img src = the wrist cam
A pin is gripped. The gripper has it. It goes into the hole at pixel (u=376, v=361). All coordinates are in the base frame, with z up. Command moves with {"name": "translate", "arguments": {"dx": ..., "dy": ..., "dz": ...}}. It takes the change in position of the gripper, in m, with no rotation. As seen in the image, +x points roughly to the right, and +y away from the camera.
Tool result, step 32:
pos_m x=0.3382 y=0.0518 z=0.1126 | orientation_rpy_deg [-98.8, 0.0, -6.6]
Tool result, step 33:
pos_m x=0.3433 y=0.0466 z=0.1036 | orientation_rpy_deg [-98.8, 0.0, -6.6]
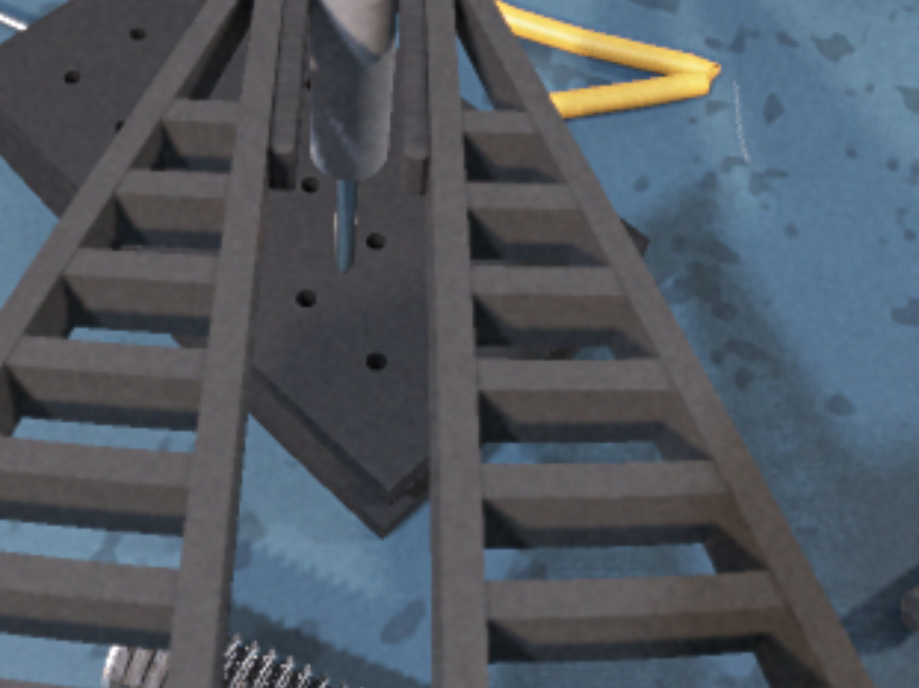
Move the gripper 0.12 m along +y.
{"name": "translate", "arguments": {"dx": 0.0000, "dy": 0.1200, "dz": 0.0000}}
